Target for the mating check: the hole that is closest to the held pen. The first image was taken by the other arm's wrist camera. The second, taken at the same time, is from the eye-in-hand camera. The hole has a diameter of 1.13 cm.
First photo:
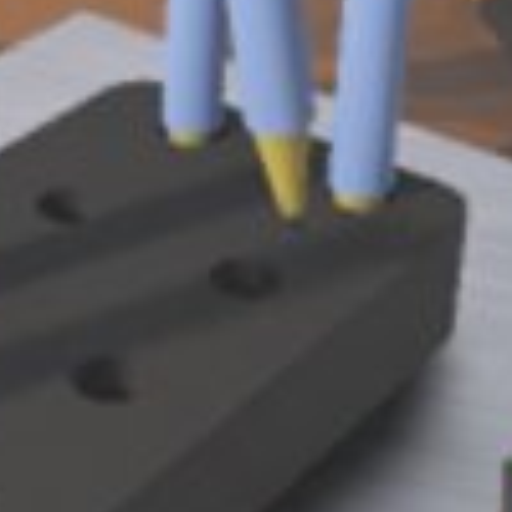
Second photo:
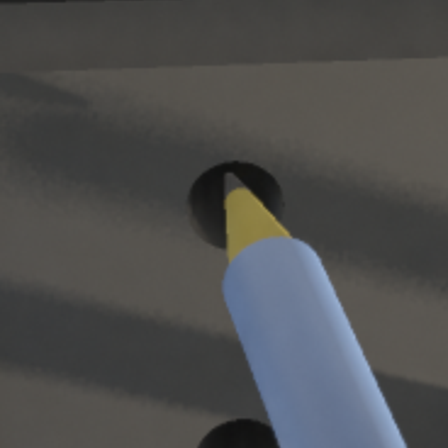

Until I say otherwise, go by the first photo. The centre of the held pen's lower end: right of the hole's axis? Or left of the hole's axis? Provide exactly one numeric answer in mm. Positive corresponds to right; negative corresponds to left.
+7.2

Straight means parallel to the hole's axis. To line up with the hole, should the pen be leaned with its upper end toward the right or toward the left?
Its upper end should be leaned toward the right.

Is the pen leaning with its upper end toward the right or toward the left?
Its upper end is leaning toward the left.

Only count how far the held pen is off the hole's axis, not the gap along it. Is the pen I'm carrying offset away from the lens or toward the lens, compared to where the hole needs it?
It's offset toward the lens.

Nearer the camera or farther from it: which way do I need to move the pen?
Farther from it.

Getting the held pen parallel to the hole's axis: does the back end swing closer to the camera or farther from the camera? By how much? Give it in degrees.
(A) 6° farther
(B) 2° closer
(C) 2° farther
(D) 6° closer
A

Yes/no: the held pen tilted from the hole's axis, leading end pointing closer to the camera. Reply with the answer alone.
no
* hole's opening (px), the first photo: (245, 277)
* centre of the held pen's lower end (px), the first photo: (296, 240)
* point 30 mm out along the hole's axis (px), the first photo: (256, 103)
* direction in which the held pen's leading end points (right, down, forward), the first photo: [0.13, 0.86, 0.49]
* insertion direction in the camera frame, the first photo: [-0.04, 0.91, 0.42]
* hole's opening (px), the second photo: (235, 206)
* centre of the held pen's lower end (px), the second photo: (229, 176)
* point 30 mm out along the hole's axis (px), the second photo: (243, 329)
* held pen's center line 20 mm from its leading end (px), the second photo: (268, 270)
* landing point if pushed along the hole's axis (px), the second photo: (227, 142)
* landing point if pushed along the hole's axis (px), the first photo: (292, 294)
